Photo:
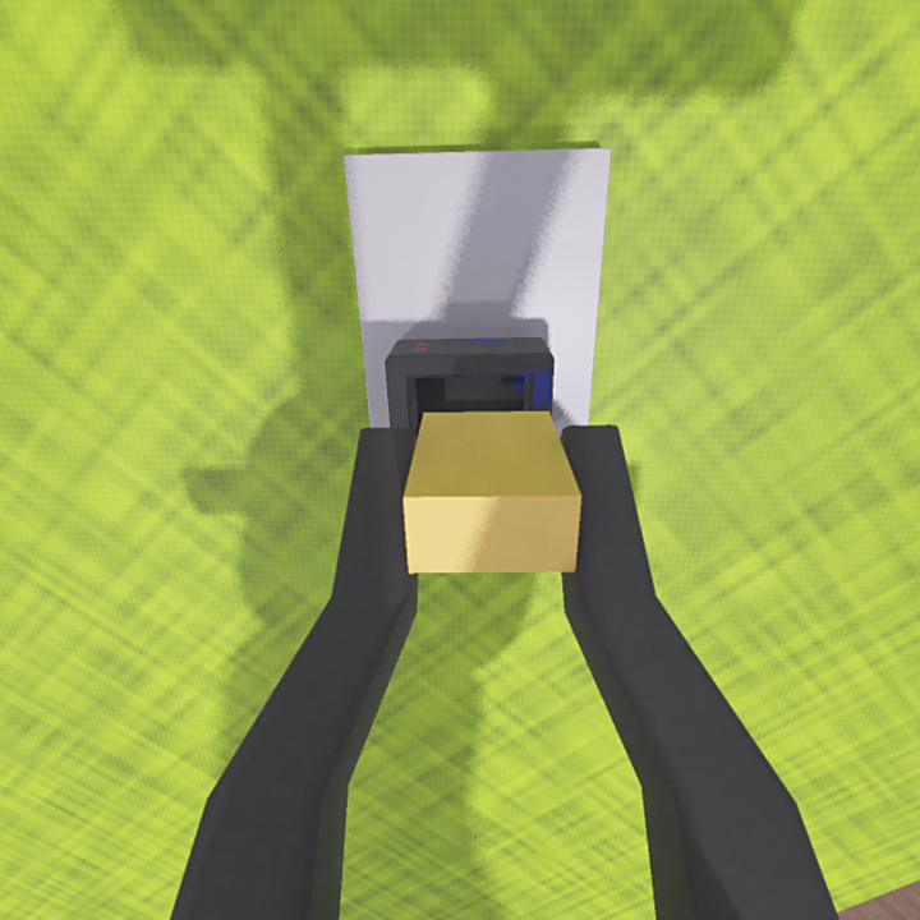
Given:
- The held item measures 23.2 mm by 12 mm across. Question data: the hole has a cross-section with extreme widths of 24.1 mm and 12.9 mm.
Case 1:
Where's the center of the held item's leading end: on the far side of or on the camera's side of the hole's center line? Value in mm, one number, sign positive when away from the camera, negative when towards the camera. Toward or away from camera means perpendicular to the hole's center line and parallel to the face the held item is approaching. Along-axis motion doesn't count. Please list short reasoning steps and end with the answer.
Leading end at (486, 442), hole at (470, 408)
Gap along the axis ≈ 10.6 mm
Pushed straight in, it lands at (485, 422)
Its miss has a component of 13.8 px away from the camera
Scale that way ≈ 4.56 px/mm
Offset = 13.8 / 4.56 = 3.0 mm
=> 3.0

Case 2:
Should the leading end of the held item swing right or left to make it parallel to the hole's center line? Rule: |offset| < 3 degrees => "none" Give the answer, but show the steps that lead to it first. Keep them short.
Leading end at (486, 442)
30 mm back along its center line: (491, 525)
If it were straight, that would be at (491, 525)
The difference has a component of 0.0 px right
At about 7.16 px/mm, that's 0.0 / 7.16 = 0.0 mm
Its rear end leans asin(0.0 / 30) = 0° that way
=> none

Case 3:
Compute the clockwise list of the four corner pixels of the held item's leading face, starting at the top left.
(423, 412), (549, 411), (546, 469), (426, 471)

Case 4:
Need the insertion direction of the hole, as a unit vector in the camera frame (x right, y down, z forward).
[0.02, -0.42, 0.91]

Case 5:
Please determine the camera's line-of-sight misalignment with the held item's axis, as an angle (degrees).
23 degrees

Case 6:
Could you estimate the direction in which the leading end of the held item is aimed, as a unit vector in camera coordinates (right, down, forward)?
[0.02, -0.42, 0.91]
